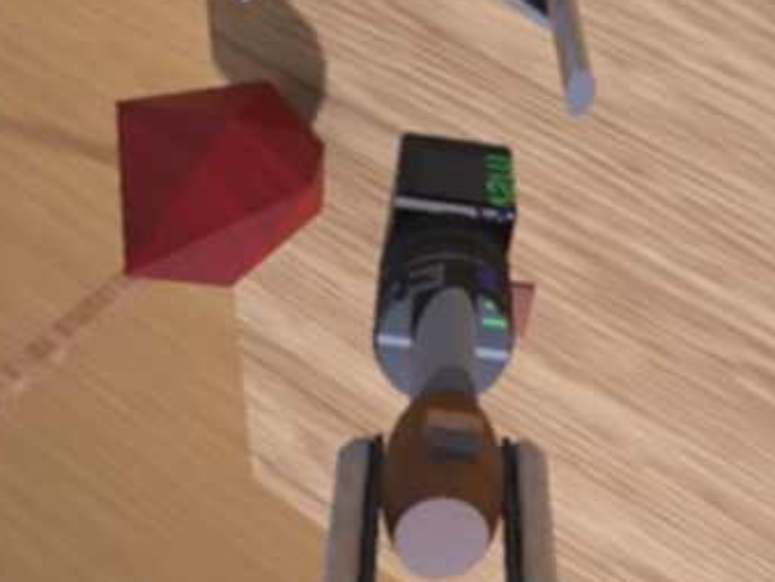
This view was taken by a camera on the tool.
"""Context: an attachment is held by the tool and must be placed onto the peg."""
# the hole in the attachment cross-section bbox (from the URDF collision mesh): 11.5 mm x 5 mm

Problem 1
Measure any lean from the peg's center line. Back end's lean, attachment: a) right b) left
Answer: b
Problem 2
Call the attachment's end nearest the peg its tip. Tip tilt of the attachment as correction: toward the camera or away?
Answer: As correction, the tip should be tilted 29° toward the camera.
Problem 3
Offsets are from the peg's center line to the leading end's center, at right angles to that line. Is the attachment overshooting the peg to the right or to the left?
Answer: left
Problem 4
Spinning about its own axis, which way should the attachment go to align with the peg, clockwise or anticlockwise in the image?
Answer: It should go anticlockwise.
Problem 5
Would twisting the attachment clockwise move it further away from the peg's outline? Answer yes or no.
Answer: Yes
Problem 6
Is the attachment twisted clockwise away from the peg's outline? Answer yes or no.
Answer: Yes
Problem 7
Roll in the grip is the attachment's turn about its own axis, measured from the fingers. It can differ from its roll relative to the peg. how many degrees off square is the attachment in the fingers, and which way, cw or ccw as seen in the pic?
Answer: 8° cw
